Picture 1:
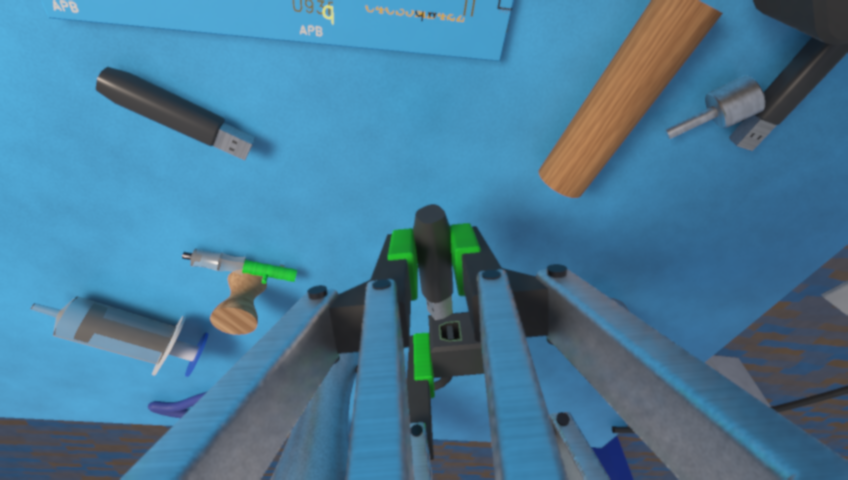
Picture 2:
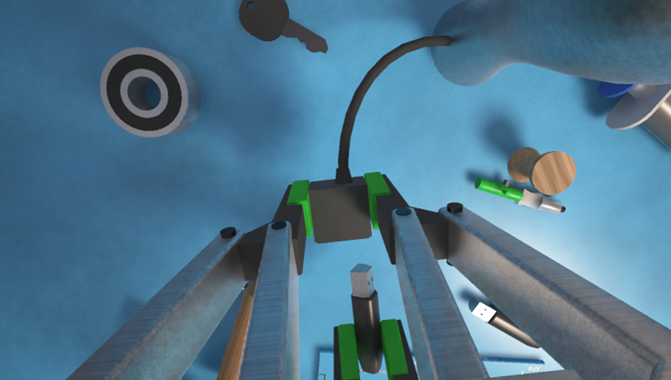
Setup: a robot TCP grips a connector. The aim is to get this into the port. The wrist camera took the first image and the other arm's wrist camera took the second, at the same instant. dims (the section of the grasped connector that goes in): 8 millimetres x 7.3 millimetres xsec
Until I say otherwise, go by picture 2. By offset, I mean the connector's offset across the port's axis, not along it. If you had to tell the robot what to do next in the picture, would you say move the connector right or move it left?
I'd say move it left.
